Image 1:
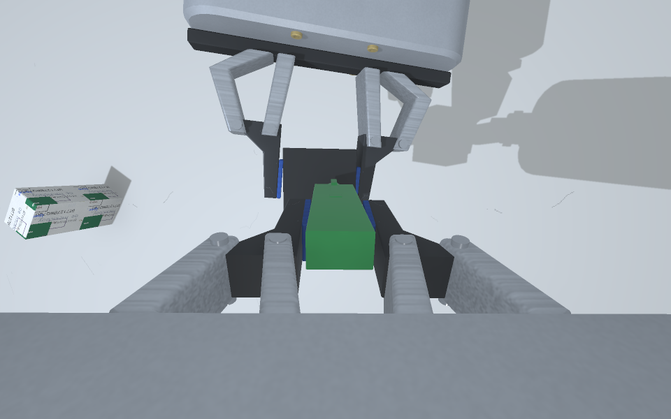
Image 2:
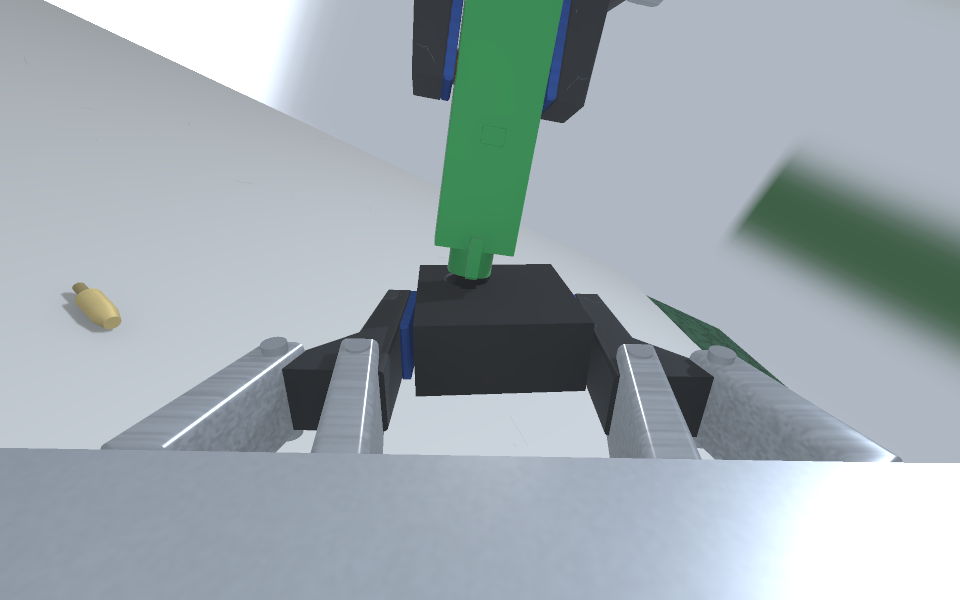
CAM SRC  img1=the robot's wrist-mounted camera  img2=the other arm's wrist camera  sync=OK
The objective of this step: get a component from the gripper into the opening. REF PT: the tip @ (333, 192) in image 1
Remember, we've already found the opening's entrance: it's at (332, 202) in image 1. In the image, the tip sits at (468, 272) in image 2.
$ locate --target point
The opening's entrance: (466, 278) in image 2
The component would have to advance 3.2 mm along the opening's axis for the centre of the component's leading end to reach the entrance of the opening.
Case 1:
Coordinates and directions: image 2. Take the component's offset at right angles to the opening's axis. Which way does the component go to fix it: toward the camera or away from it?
Away from the camera, 5.2 mm.

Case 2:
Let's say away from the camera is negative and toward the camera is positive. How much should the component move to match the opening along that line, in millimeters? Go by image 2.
-5.2 mm

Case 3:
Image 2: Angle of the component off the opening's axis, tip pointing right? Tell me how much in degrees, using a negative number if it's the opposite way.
-8.1

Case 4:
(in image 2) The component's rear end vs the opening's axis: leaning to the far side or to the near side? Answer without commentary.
far side

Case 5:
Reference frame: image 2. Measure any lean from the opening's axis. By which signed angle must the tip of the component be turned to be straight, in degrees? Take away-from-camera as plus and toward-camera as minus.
+6.6°
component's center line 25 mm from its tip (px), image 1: (334, 206)
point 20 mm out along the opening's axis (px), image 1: (340, 209)
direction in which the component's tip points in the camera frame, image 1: [-0.03, -0.28, 0.96]
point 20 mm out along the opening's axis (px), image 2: (467, 195)
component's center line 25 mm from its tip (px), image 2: (486, 161)
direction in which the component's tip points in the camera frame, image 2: [-0.16, 0.95, 0.27]
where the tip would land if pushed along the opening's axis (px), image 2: (468, 285)
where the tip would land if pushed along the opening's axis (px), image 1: (332, 191)
